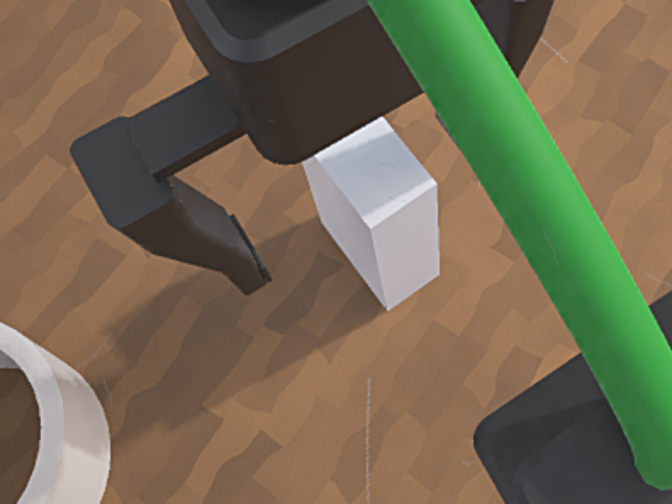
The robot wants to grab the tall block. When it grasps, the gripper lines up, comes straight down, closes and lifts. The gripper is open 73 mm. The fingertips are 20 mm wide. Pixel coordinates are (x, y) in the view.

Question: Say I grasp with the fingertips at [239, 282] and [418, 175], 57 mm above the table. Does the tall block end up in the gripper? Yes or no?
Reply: Yes
